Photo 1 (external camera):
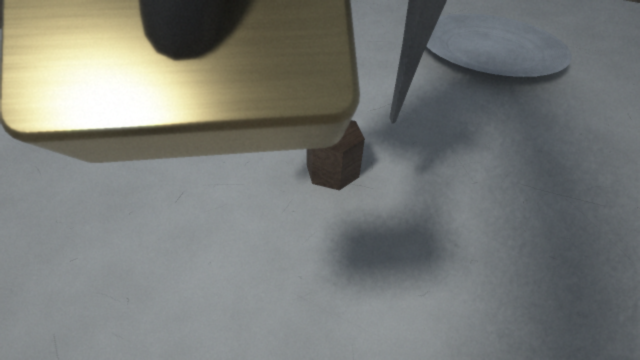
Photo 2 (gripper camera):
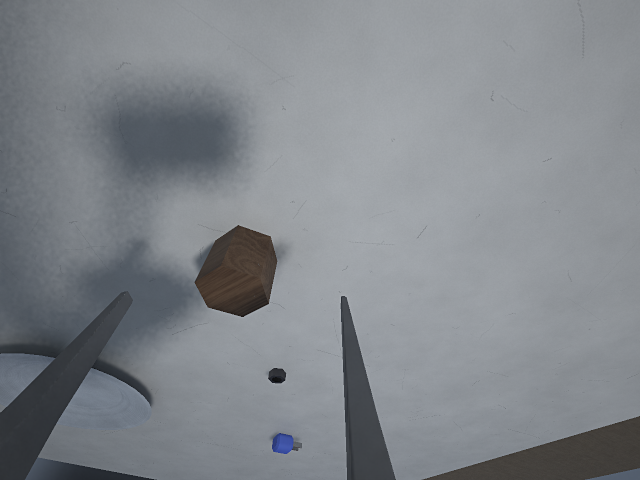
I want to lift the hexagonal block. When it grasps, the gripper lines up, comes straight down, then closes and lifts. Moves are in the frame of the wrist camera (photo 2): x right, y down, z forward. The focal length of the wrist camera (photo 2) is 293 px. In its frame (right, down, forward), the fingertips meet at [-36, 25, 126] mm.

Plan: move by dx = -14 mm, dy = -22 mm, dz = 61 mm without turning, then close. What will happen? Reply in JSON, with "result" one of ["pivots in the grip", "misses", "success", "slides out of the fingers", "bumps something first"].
{"result": "slides out of the fingers"}
